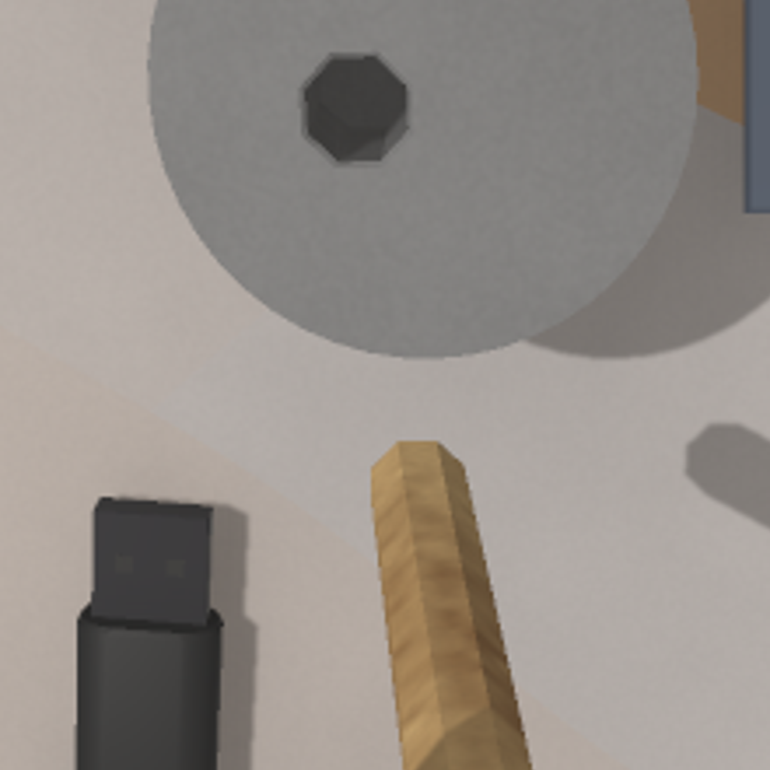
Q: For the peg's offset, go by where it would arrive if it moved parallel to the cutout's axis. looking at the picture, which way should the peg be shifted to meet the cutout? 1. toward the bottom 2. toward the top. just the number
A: 2
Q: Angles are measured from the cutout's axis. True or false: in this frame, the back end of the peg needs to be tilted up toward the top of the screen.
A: True
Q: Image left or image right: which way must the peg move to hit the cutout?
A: Image left
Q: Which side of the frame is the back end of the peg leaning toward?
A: Right
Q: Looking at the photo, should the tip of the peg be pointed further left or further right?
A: It should be pointed further right.
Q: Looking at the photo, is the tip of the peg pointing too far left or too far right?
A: It's pointing too far left.
